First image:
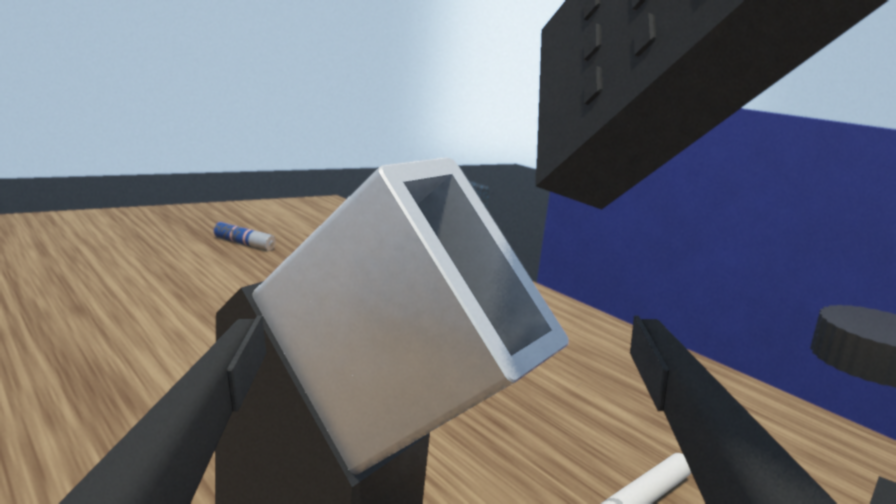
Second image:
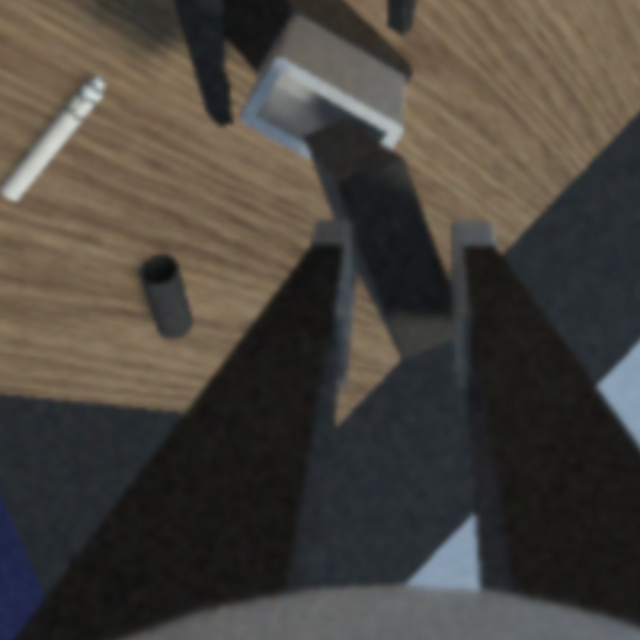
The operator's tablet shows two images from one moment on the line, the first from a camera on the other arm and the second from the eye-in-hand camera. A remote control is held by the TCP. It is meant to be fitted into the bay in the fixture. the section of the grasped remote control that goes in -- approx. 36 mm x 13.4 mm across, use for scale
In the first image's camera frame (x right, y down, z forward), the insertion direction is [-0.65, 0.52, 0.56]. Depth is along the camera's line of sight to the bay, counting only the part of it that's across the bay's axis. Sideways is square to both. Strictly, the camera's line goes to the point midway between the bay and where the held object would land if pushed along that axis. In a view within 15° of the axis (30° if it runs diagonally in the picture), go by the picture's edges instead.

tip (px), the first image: (568, 116)
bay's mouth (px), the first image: (479, 258)
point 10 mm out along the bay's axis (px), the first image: (513, 232)
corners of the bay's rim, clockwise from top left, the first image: (402, 181), (452, 173), (552, 330), (511, 356)
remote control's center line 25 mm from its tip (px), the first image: (661, 26)
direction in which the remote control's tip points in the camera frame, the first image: [-0.42, 0.39, 0.82]
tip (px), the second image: (343, 182)
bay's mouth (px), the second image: (321, 124)
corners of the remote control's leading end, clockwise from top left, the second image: (302, 135), (344, 119), (384, 228), (343, 245)
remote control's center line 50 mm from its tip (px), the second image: (362, 207)
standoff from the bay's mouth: 32.9 mm
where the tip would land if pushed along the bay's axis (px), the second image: (350, 139)
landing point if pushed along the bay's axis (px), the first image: (451, 214)
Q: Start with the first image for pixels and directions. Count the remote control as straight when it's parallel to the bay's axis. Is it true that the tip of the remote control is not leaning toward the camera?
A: Yes
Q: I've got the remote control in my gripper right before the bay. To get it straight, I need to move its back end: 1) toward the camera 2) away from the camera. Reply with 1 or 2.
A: 2
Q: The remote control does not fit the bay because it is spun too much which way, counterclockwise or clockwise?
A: clockwise
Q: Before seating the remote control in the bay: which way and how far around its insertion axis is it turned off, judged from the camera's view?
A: clockwise 39°
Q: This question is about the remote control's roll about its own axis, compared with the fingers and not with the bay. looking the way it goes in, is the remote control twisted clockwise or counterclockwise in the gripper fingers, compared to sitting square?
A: counterclockwise
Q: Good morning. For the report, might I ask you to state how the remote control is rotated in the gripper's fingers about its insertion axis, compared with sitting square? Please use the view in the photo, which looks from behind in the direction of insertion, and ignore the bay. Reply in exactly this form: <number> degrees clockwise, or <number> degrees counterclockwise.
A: 21 degrees counterclockwise
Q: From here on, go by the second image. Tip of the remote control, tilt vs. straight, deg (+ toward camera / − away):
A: -20°
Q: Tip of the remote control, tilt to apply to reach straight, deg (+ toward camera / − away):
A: 20°
